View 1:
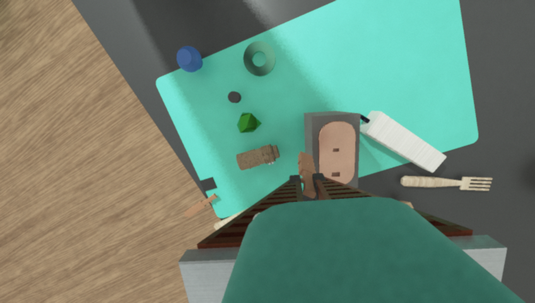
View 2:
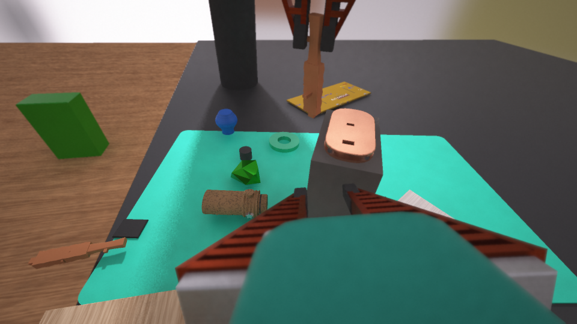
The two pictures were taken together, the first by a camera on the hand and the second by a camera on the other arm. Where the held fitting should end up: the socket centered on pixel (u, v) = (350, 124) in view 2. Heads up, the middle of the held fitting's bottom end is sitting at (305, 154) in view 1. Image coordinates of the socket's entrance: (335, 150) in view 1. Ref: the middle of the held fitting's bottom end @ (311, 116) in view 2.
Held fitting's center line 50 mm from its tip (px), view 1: (308, 182)
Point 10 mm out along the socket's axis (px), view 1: (338, 152)
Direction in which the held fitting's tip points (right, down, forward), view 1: [0.10, -0.37, 0.92]
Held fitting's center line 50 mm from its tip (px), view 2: (315, 42)
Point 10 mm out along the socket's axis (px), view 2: (353, 111)
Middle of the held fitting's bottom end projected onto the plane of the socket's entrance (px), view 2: (311, 119)
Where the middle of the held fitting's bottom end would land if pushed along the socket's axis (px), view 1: (304, 153)
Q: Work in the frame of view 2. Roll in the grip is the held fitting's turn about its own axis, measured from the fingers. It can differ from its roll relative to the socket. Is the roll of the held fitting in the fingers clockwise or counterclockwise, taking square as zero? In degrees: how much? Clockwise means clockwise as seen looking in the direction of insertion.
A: Hard to tell from this view: probably between 51° clockwise and 5° clockwise. A closer look or another angle would help.
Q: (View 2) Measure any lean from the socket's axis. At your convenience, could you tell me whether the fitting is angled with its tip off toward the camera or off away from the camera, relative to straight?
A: Away
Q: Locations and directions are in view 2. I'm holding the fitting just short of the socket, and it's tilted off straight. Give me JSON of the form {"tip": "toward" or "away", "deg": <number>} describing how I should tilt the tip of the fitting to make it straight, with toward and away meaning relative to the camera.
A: {"tip": "toward", "deg": 8}
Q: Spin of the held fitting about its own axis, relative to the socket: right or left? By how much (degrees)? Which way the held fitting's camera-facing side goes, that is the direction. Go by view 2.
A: Can't tell exactly from this view: probably between 45° left and 1° right. A closer look or another angle would help.
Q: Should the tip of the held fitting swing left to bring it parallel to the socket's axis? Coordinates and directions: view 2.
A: Yes
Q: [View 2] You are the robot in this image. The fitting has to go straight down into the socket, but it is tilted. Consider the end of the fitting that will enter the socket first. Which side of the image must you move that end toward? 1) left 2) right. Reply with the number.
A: 1
